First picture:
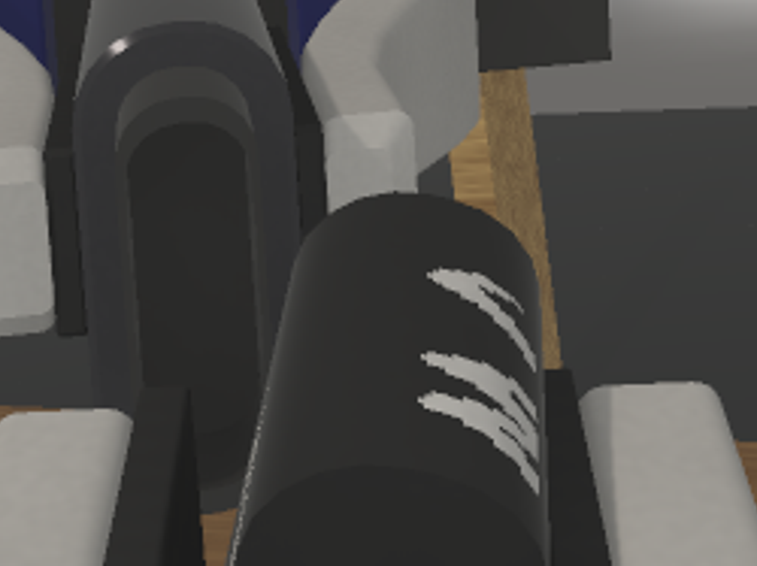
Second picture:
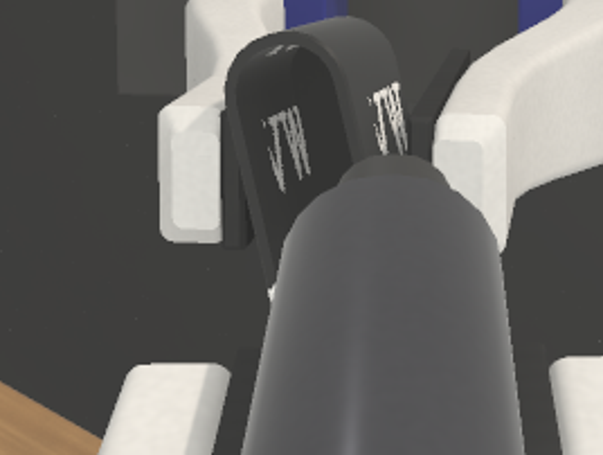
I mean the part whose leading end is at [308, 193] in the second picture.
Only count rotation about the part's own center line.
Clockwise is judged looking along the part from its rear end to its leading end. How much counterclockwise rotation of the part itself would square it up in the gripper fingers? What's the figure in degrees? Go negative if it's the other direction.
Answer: 14.4
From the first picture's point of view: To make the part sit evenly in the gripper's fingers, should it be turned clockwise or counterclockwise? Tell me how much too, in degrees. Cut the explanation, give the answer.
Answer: 14.4° counterclockwise
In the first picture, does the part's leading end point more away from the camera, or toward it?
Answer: Away
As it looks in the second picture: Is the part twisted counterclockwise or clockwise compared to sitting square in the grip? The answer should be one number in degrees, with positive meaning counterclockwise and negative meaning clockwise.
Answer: 14.4
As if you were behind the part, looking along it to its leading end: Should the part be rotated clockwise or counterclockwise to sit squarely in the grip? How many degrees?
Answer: 14.4° counterclockwise
